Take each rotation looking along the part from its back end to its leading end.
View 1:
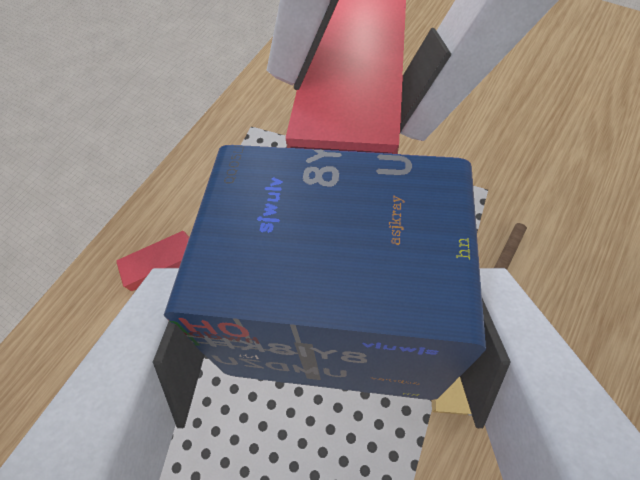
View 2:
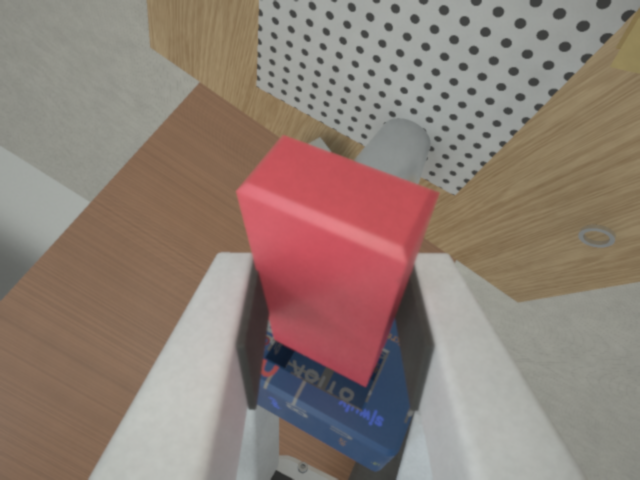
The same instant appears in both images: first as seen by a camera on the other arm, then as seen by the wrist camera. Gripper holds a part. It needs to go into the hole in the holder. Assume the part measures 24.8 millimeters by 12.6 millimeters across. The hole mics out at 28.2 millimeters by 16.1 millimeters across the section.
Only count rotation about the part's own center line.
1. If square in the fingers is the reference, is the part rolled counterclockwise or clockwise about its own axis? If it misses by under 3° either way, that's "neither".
clockwise
